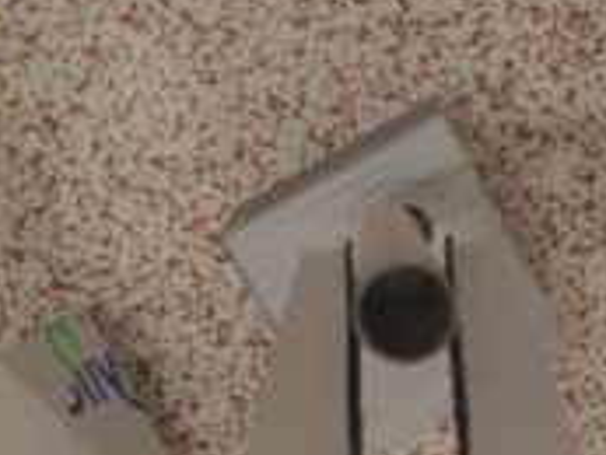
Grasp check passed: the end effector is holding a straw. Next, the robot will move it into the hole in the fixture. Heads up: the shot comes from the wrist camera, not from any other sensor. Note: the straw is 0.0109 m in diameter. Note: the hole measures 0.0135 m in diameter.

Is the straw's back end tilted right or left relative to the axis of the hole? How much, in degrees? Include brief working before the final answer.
Tip at (385, 224)
50 mm back along its center line: (389, 241)
If it were straight, that would be at (386, 281)
The difference has a component of 3.6 px right
At about 5.76 px/mm, that's 3.6 / 5.76 = 0.6 mm
Its back end leans asin(0.6 / 50) = 1° that way, so its tip points left
Answer: Right, 1°
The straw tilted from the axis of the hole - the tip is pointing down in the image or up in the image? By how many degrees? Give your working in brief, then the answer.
Tip at (385, 224)
50 mm back along its center line: (389, 241)
If it were straight, that would be at (386, 281)
The difference has a component of 38.8 px up in the image
At about 5.61 px/mm, that's 38.8 / 5.61 = 6.9 mm
Its back end leans asin(6.9 / 50) = 8° that way, so its tip points down in the image
Answer: Down, 8°
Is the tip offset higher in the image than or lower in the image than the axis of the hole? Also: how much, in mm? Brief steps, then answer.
Tip at (385, 224), hole at (403, 233)
Gap along the axis ≈ 15.3 mm
Pushed straight in, it lands at (385, 210)
Its miss has a component of 23.5 px up in the image
Scale that way ≈ 4.39 px/mm
Offset = 23.5 / 4.39 = 5.4 mm
Answer: Higher, 5.4 mm
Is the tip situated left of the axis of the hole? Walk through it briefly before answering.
Tip at (385, 224), hole at (403, 233)
Gap along the axis ≈ 15.3 mm
Pushed straight in, it lands at (385, 210)
Its miss has a component of 17.8 px left
Scale that way ≈ 4.48 px/mm
Offset = 17.8 / 4.48 = 4.0 mm
Answer: Yes
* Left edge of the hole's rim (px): (373, 233)
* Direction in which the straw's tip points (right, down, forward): [-0.02, -0.08, 1.00]
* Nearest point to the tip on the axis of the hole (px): (404, 248)
